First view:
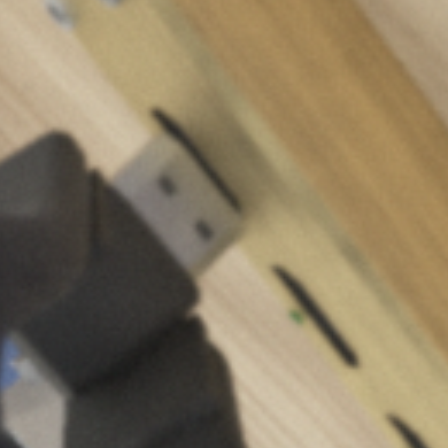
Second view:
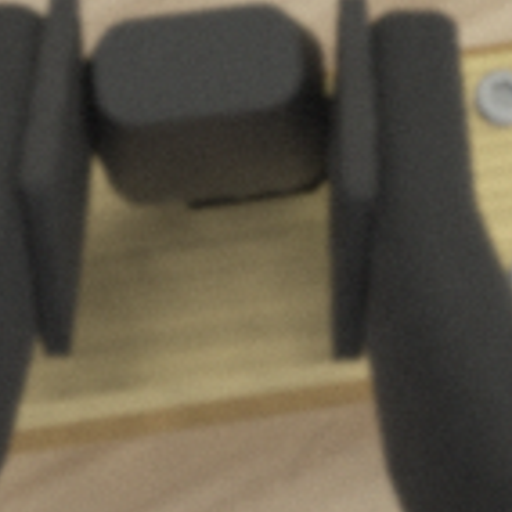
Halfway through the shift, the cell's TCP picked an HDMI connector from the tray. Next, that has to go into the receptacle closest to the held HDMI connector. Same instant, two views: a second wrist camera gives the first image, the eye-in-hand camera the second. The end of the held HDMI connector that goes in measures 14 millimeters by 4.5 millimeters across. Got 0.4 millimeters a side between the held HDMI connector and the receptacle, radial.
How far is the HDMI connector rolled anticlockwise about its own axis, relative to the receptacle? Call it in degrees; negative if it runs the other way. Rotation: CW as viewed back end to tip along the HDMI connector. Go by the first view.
-2.0
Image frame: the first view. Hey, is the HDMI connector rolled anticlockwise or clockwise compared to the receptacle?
Clockwise
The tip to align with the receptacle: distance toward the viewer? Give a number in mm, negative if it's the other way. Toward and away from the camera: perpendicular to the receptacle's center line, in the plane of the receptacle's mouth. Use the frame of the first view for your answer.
+0.5
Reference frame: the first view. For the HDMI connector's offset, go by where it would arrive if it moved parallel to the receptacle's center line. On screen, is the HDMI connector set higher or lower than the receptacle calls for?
lower
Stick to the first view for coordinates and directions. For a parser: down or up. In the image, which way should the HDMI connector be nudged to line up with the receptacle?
up
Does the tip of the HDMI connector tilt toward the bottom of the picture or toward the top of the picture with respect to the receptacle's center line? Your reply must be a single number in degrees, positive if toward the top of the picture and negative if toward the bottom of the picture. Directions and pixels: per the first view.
+2.0
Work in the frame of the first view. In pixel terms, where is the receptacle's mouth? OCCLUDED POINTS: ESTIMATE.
(198, 162)
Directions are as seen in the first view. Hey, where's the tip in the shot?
(205, 182)
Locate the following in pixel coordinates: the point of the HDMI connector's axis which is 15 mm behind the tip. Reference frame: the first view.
(105, 277)
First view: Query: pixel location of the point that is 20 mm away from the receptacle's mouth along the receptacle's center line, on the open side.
(59, 285)
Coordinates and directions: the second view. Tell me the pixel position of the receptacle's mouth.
(250, 171)
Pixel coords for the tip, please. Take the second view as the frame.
(224, 171)
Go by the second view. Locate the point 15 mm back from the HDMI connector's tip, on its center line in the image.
(210, 115)
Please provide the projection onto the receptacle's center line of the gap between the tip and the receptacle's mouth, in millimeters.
0.7
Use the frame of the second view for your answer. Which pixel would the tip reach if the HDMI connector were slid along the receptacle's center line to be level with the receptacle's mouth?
(224, 174)
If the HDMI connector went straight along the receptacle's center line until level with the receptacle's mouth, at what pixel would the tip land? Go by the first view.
(210, 178)
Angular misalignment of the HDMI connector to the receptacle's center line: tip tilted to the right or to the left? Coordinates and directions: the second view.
Right
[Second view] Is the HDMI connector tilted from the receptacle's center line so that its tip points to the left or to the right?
Right
